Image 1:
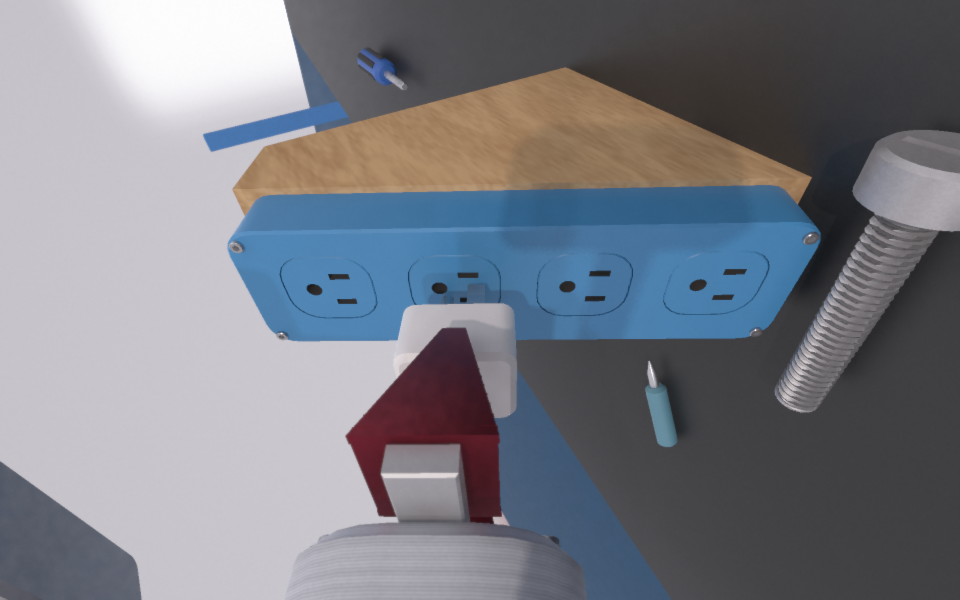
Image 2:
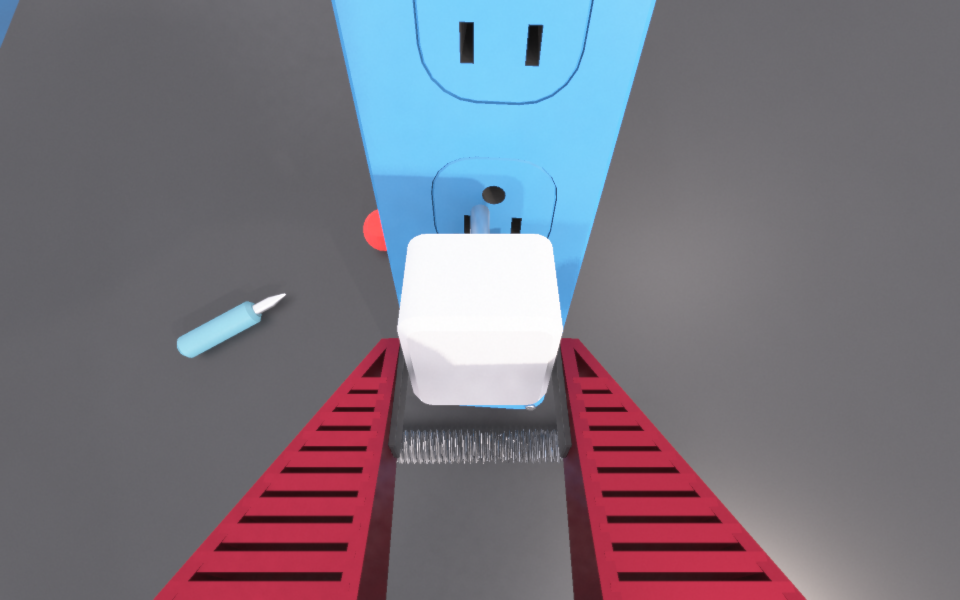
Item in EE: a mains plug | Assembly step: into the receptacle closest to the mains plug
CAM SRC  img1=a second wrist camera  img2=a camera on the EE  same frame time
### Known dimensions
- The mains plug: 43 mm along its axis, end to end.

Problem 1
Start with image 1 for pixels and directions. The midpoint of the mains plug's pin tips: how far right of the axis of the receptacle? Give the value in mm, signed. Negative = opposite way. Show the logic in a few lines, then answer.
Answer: Leading end at (463, 298), receptacle at (455, 288)
Gap along the axis ≈ 2.4 mm
Pushed straight in, it lands at (464, 294)
Its miss has a component of 9.2 px right
Scale that way ≈ 2.66 px/mm
Offset = 9.2 / 2.66 = 3.5 mm
Answer: 3.5
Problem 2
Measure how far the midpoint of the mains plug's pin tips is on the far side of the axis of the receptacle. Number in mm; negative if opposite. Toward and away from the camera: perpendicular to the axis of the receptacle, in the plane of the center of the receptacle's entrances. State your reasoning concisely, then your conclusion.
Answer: Image 1: leading end at (463, 298), receptacle at (455, 288)
Image 2: leading end at (480, 226), receptacle at (493, 212)
Let g be the gap along the axis, d the offset away from image 1's camera, and s the offset to the right in image 1
s ≈ 3.4 mm
In image 1 it looks 3.7 mm out along the axis: 0.69 g + 0.72 d - 0.01 s = 3.7
In image 2 it looks -3.2 mm across the axis (right is positive): -1.0 d - 0.1 s = -3.2
Solving: g = 2.4 mm, d = 2.9 mm
Answer: 2.9
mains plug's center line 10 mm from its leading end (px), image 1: (462, 317)
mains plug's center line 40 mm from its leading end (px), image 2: (480, 359)
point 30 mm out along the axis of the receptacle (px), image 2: (486, 304)
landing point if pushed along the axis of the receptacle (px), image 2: (480, 220)
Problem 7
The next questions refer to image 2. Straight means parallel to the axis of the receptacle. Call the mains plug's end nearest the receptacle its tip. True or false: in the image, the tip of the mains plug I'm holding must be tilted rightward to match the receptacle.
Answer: True
